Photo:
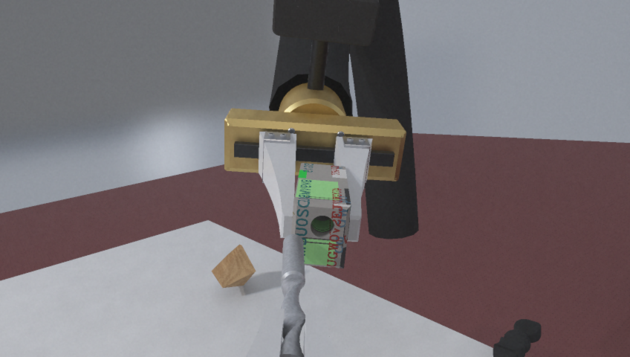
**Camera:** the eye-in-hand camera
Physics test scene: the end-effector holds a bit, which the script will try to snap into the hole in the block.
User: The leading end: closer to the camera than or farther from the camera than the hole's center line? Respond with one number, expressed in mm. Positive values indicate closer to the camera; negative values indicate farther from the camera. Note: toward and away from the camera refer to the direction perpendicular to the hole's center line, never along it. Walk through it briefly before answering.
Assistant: Leading end at (293, 242), hole at (322, 226)
Gap along the axis ≈ 2.8 mm
Pushed straight in, it lands at (293, 239)
Its miss has a component of 15.6 px farther from the camera
Scale that way ≈ 2.01 px/mm
Offset = 15.6 / 2.01 = 7.8 mm
Answer: -7.8
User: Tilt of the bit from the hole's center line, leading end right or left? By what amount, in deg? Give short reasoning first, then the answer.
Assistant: Leading end at (293, 242)
50 mm back along its center line: (293, 304)
If it were straight, that would be at (283, 305)
The difference has a component of 9.9 px right
At about 2.88 px/mm, that's 9.9 / 2.88 = 3.4 mm
Its back end leans asin(3.4 / 50) = 4° that way, so its leading end points left
Answer: Left, 4 degrees
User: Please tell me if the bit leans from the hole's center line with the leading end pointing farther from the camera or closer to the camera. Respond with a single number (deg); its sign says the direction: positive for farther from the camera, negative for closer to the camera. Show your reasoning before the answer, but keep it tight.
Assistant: If it were straight, the bit would be seen about 26° from end-on
It's seen about 25° from end-on
Its back end leans 26 - 25 = 1° closer to the camera, so its leading end points farther from the camera
Answer: +1
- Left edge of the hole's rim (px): (310, 225)
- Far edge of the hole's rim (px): (321, 237)
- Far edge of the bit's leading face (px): (292, 249)
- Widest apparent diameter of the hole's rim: 24 px
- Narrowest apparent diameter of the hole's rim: 22 px
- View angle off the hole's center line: 24 degrees
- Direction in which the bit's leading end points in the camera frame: [-0.05, -0.29, 0.95]
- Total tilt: 4 degrees
